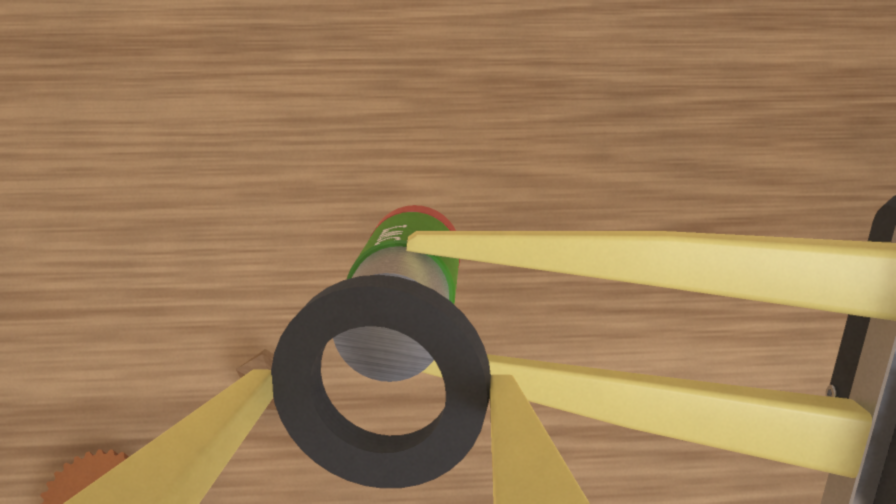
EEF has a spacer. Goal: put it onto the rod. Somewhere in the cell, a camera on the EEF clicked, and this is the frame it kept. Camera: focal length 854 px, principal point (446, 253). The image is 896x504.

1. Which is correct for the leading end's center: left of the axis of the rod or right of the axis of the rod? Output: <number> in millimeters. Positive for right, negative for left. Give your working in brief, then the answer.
Leading end at (385, 375), rod at (387, 328)
Gap along the axis ≈ 21.7 mm
Pushed straight on, it lands at (397, 337)
Its miss has a component of 11.7 px right
Scale that way ≈ 4.93 px/mm
Offset = 11.7 / 4.93 = 2.4 mm
Answer: +2.4

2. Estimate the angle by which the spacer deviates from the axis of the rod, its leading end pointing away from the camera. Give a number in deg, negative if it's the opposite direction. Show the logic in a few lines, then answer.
If it were straight, the spacer would be seen about 21° from end-on
It's seen about 28° from end-on
Its back end leans 28 - 21 = 7° away from the camera, so its leading end points towards the camera
Answer: -7

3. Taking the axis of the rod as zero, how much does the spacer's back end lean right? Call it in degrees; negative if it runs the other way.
-5

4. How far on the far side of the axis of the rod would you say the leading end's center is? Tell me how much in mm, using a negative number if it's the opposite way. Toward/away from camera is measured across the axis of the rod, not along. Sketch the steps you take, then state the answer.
Leading end at (385, 375), rod at (387, 328)
Gap along the axis ≈ 21.7 mm
Pushed straight on, it lands at (397, 337)
Its miss has a component of 5.9 px away from the camera
Scale that way ≈ 4.7 px/mm
Offset = 5.9 / 4.7 = 1.3 mm
Answer: +1.3
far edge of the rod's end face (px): (371, 378)
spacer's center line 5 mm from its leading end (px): (378, 387)
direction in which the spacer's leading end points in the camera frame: [0.16, -0.29, 0.94]
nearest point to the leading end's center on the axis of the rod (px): (374, 364)
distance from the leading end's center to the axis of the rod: 2.7 mm
